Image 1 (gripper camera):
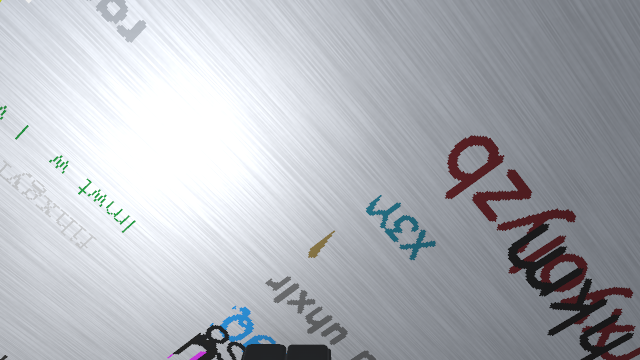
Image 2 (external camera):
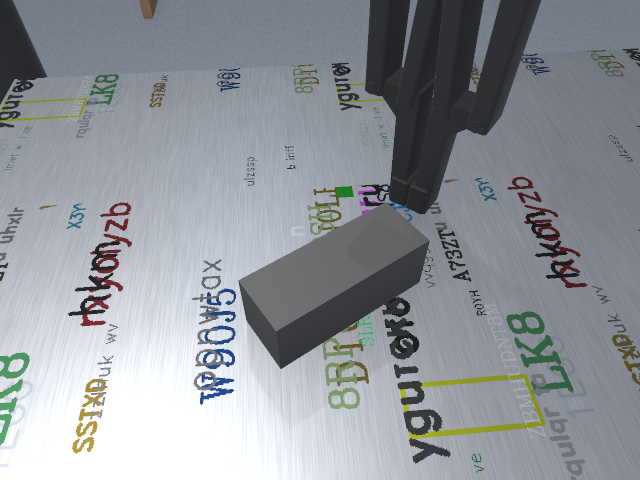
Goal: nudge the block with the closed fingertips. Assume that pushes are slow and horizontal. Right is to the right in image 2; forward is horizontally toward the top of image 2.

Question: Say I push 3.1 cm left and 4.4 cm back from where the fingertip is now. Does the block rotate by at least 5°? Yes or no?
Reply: No
